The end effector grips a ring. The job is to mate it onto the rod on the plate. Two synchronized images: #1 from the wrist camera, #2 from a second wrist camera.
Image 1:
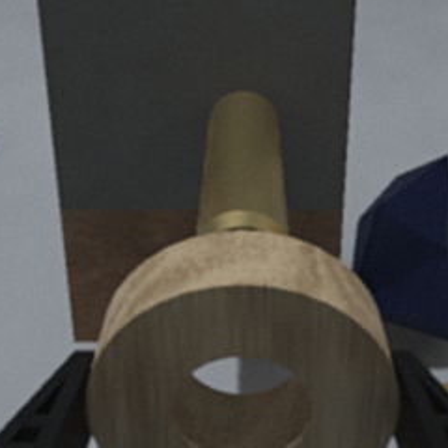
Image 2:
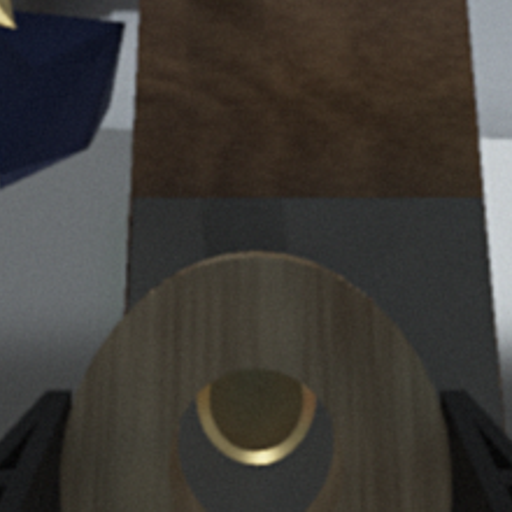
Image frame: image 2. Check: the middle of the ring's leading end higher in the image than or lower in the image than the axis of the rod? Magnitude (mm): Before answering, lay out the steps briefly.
Leading end at [255, 438], rod at [256, 398]
Gap along the axis ≈ 20.4 mm
Pushed straight on, it lands at [255, 400]
Its miss has a component of 2.2 px toward the bottom of the picture
Scale that way ≈ 7.36 px/mm
Offset = 2.2 / 7.36 = 0.3 mm
Answer: Lower, 0.3 mm
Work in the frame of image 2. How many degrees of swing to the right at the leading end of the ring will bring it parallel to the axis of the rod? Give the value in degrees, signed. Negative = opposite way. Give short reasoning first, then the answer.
Leading end at [255, 438]
10 mm back along its center line: [255, 463]
If it were straight, that would be at [256, 462]
The difference has a component of 0.5 px to the left
At about 8.62 px/mm, that's 0.5 / 8.62 = 0.1 mm
Its tail end leans asin(0.1 / 10) = 1° that way, so its leading end points to the right
Answer: -1
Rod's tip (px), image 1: [242, 258]
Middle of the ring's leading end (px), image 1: [242, 346]
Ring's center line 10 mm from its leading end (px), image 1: [242, 404]
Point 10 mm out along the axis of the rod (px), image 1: [242, 298]
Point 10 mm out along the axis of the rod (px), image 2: [256, 414]
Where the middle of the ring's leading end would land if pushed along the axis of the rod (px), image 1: [243, 256]
